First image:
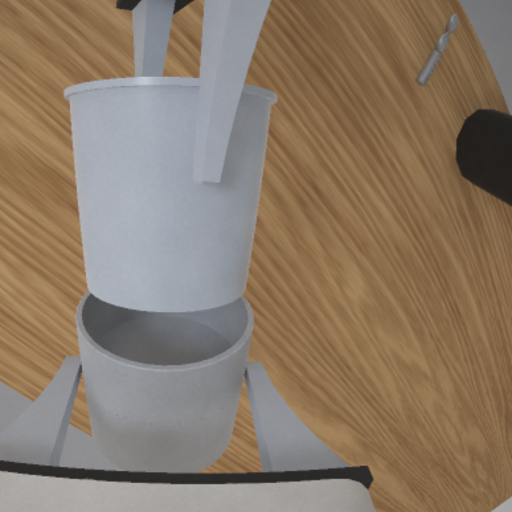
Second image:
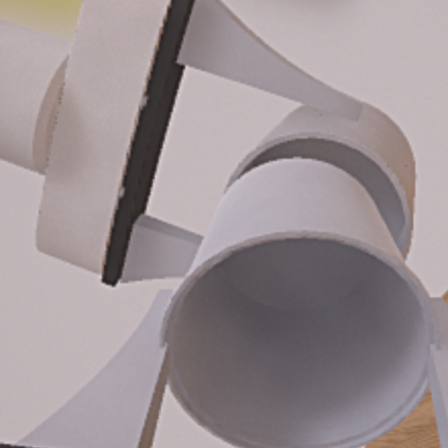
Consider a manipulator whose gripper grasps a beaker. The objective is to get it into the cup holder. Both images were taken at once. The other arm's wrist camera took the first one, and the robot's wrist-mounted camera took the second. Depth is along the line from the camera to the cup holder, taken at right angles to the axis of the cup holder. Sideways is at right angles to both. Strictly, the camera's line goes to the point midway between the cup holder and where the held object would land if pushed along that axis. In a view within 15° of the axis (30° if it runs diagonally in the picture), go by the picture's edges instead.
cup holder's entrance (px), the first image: (165, 309)
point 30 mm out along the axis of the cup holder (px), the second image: (296, 266)
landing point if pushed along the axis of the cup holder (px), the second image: (304, 223)

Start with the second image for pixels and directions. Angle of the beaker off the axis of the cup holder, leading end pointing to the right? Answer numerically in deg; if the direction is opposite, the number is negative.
-12
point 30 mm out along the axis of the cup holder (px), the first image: (167, 228)
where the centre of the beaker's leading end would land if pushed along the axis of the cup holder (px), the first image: (165, 314)
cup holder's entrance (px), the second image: (314, 226)
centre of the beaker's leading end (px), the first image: (166, 281)
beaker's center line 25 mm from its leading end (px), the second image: (298, 281)
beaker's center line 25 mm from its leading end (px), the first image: (168, 203)
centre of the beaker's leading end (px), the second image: (296, 239)

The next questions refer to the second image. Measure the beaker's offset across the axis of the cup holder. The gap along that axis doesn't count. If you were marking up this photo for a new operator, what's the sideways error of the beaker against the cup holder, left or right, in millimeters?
Left, 3 mm

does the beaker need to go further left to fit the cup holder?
no
